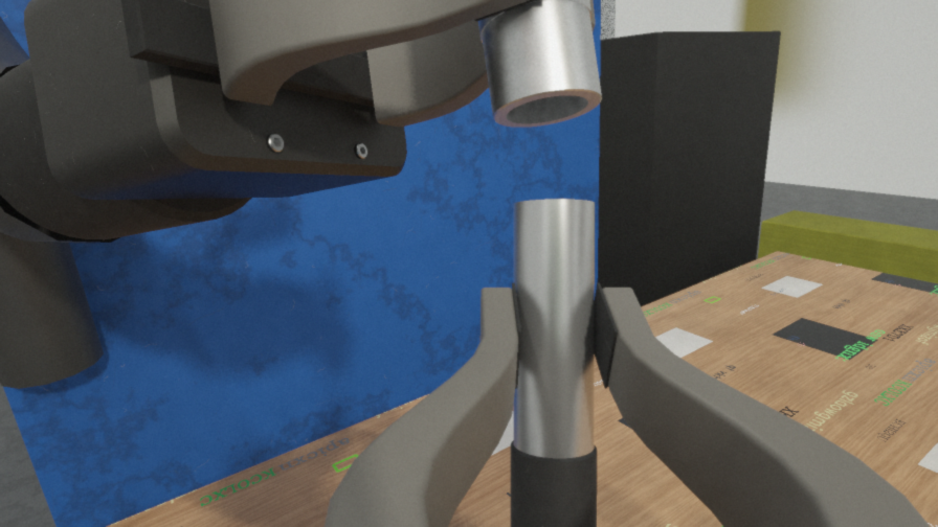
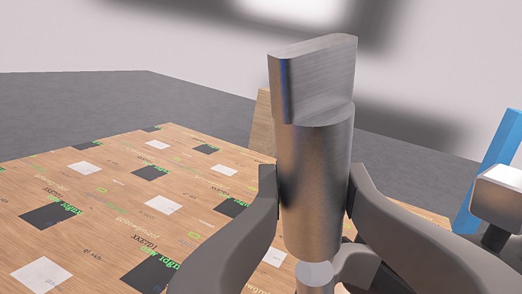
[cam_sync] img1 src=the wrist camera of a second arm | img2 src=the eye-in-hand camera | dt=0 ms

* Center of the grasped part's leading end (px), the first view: [546, 110]
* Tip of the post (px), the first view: [553, 203]
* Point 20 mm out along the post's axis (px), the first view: [553, 113]
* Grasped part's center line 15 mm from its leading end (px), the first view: [537, 45]
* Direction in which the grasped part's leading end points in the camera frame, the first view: [0.13, 0.99, -0.03]
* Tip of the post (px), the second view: [314, 270]
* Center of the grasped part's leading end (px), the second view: [311, 238]
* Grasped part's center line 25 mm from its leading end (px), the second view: [312, 194]
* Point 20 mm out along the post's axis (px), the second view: [312, 237]
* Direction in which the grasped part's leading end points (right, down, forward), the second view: [0.09, 0.83, 0.55]
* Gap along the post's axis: 21.0 mm
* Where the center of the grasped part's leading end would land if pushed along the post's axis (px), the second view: [314, 273]
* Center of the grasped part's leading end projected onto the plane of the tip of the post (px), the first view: [546, 204]

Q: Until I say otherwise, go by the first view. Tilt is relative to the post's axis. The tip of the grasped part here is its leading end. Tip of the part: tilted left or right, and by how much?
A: Right by 8°

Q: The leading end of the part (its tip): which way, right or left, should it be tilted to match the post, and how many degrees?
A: Left, 8°

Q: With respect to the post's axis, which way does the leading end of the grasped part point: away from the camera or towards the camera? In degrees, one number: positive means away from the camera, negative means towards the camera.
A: -1

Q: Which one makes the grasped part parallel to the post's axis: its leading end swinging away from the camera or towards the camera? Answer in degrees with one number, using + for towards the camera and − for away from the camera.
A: -1

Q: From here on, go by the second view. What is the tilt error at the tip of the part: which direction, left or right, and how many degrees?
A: Left, 3°
